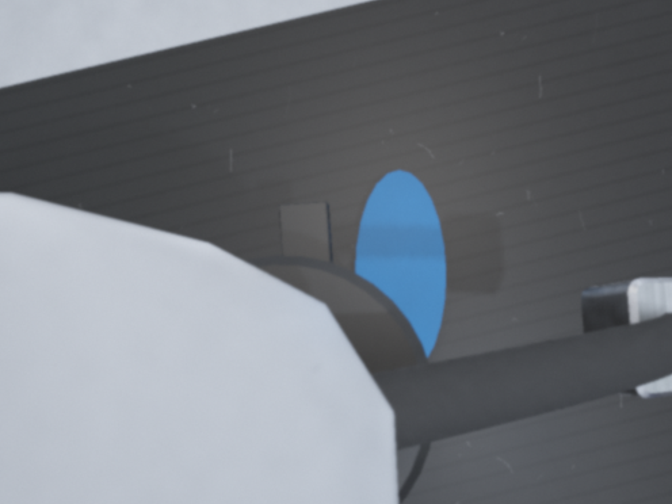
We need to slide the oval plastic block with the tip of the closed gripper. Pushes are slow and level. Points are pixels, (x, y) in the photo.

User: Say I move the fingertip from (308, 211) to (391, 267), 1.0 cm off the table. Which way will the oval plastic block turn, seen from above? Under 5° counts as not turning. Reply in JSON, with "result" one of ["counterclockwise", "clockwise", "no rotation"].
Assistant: {"result": "no rotation"}
